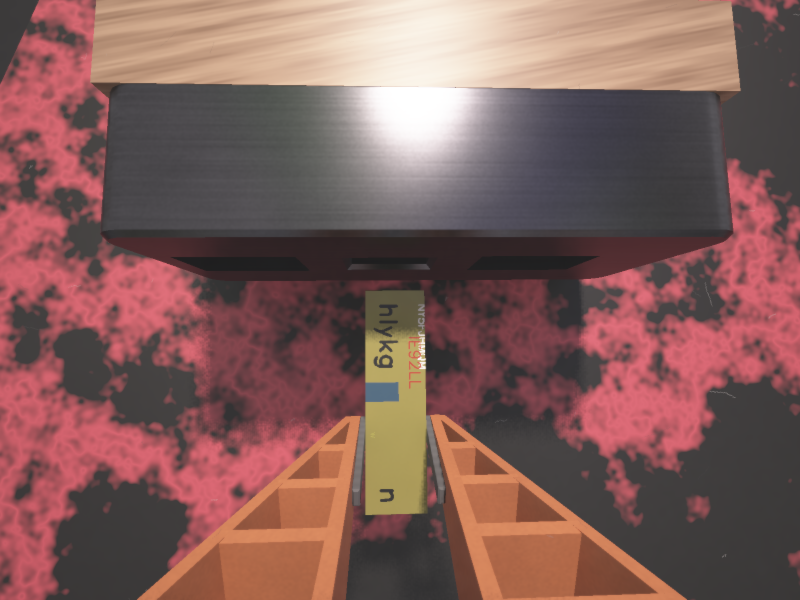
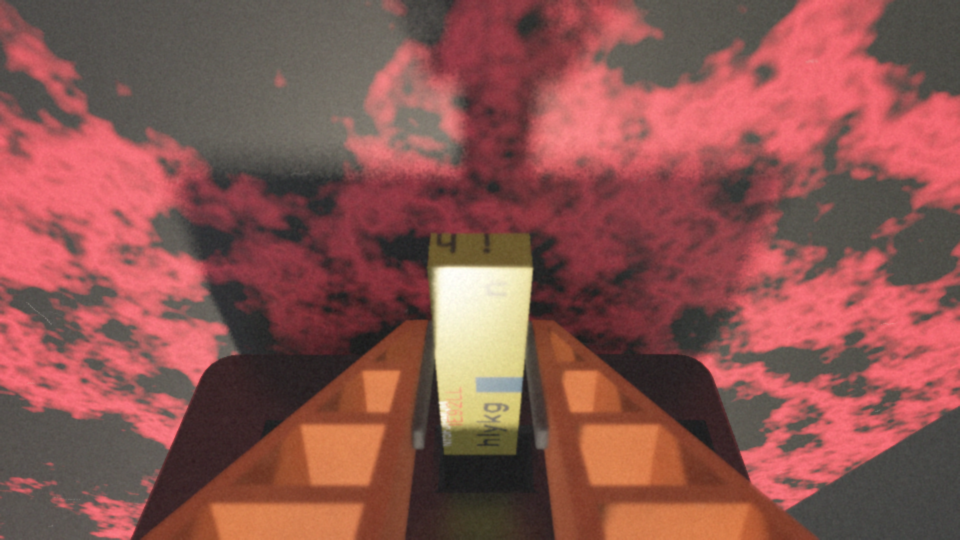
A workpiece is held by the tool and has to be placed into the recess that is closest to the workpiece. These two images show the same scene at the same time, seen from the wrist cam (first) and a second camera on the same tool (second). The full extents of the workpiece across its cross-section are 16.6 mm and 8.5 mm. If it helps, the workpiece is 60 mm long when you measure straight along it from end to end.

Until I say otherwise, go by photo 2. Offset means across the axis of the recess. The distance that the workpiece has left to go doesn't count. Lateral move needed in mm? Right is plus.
1.4 mm
